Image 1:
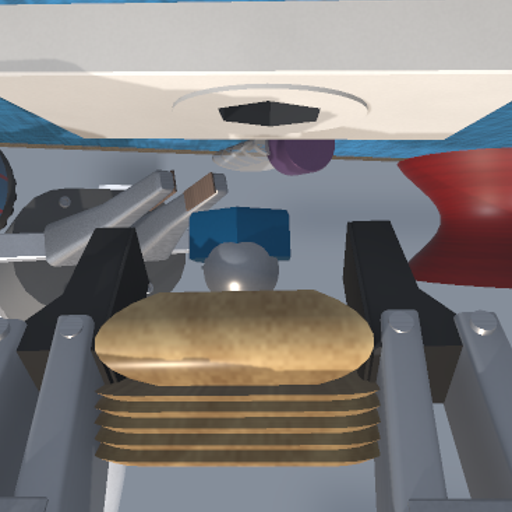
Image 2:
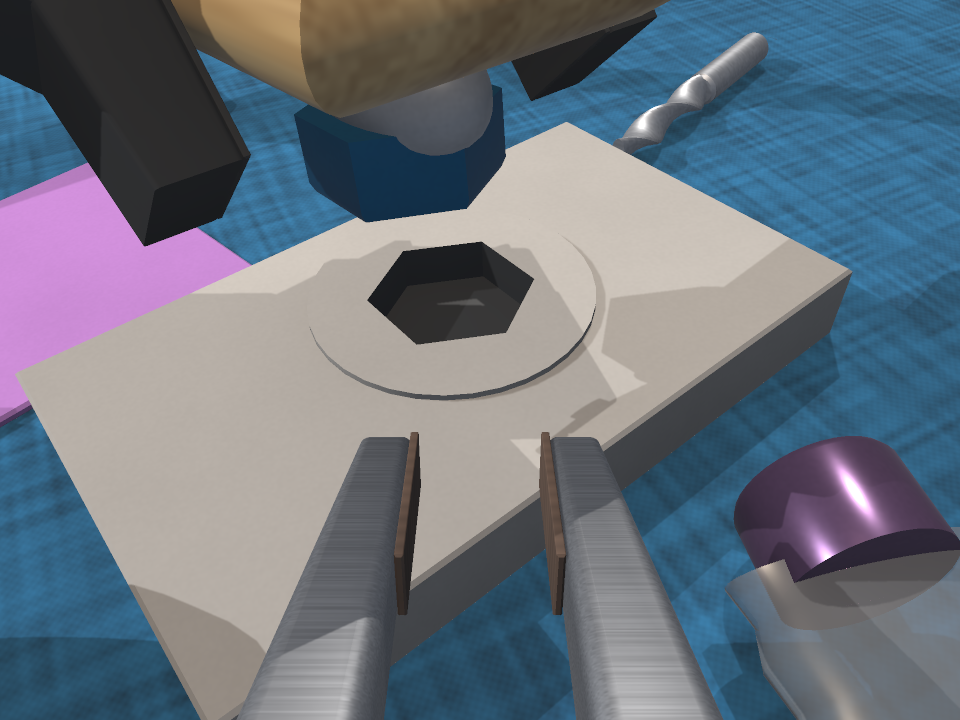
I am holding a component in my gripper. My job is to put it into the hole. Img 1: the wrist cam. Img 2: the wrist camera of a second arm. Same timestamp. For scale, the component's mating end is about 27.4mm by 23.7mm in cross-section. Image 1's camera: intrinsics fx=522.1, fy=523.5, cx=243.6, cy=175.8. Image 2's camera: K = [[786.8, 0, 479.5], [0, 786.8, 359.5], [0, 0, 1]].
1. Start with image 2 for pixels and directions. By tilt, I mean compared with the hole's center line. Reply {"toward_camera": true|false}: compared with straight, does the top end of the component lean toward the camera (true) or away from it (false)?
{"toward_camera": false}
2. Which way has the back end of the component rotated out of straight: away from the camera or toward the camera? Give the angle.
Away from the camera, 7°
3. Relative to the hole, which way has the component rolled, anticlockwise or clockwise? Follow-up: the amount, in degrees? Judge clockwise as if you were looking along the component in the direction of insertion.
0°
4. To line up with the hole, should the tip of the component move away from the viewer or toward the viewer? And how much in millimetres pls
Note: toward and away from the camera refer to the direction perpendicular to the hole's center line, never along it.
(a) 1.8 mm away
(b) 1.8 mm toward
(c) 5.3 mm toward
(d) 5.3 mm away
d
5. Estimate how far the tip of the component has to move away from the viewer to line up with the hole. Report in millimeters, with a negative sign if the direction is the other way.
+5.3
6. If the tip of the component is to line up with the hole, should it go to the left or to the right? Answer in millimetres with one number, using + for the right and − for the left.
+4.7
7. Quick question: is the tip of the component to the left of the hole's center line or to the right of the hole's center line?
left
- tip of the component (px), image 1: [240, 215]
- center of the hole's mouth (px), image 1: [269, 115]
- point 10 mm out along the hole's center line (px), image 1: [268, 154]
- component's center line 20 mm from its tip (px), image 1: [242, 297]
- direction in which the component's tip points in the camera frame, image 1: [-0.02, -0.97, 0.22]
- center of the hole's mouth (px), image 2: [451, 289]
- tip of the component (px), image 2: [409, 178]
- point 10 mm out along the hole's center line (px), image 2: [447, 240]
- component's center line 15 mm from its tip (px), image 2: [394, 69]
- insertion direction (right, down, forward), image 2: [0.04, 0.71, 0.70]
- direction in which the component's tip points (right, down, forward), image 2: [0.08, 0.78, 0.62]
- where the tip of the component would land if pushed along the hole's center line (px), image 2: [424, 313]
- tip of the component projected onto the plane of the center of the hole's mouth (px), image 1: [242, 116]
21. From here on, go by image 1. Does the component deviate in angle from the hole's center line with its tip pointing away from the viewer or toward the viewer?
away
